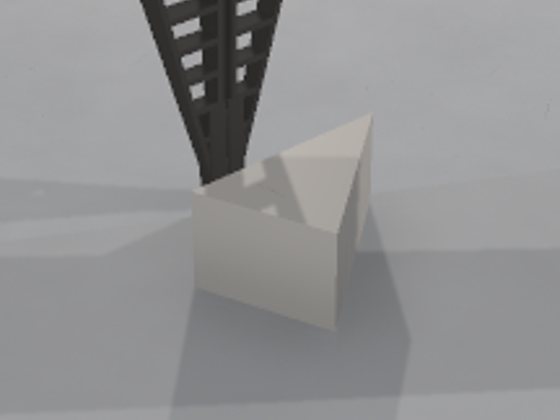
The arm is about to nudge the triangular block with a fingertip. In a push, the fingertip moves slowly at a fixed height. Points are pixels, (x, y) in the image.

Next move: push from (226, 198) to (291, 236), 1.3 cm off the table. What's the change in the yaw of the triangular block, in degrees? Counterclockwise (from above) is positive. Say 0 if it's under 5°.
0
